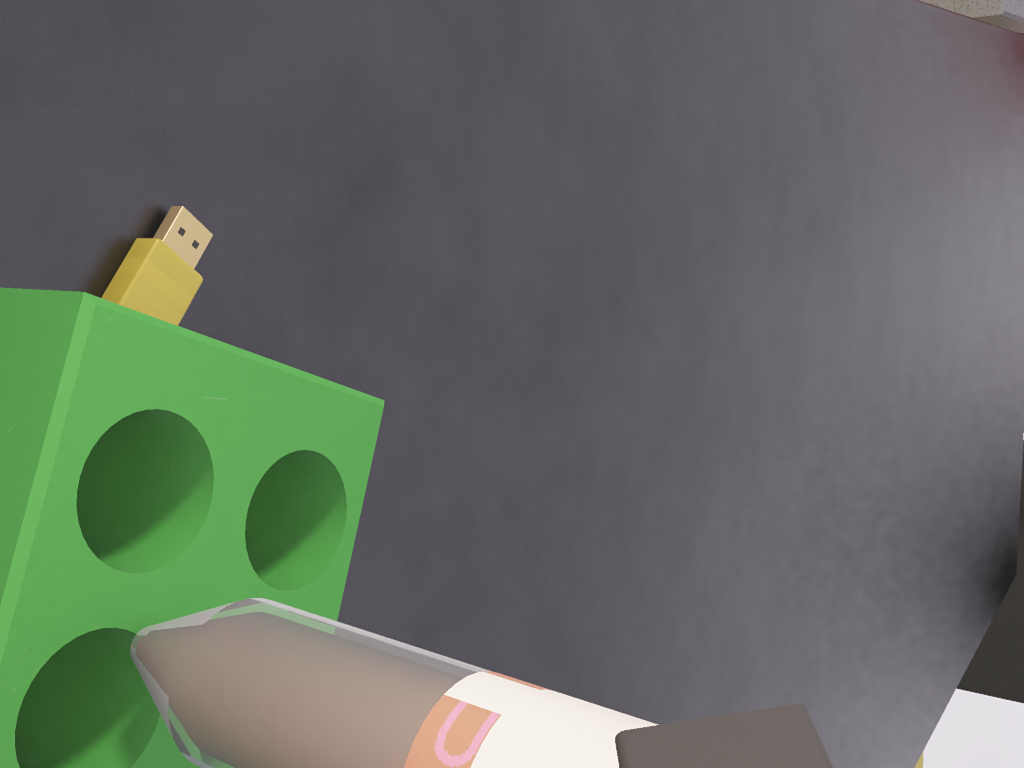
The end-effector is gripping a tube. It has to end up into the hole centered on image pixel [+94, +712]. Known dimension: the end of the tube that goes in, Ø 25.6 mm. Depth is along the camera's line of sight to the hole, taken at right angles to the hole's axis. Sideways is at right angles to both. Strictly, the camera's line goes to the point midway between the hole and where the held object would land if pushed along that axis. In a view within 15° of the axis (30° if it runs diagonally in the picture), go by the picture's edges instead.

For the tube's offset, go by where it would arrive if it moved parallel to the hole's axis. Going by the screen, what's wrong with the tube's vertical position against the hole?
It's high

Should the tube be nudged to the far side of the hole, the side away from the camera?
No

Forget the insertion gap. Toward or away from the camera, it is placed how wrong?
Too far away from the camera

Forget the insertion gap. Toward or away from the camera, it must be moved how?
Toward the camera

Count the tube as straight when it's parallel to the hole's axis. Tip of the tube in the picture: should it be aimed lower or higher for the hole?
lower

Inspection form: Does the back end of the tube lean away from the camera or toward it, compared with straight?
The back end leans 2° toward the camera.

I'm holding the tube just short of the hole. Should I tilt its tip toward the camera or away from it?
Toward the camera.
